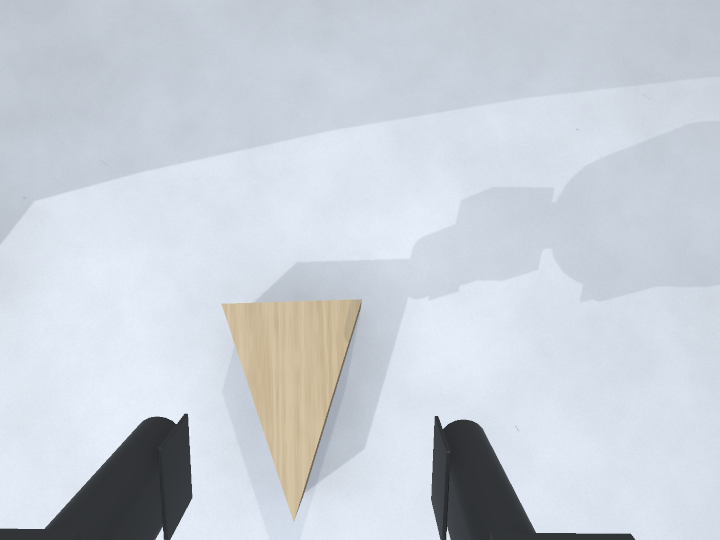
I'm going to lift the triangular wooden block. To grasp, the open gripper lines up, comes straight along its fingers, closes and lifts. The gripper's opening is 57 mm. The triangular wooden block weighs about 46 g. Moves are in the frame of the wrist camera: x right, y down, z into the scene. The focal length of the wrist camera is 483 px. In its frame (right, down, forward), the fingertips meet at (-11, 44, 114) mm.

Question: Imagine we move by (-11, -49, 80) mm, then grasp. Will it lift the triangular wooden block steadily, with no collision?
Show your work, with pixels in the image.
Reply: Open fingertips: (232, 256) and (374, 258)
Their height above the table: 30 mm
Way in: clear.
Between the pads: nothing. They close 3 mm to the side of it.
Answer: No
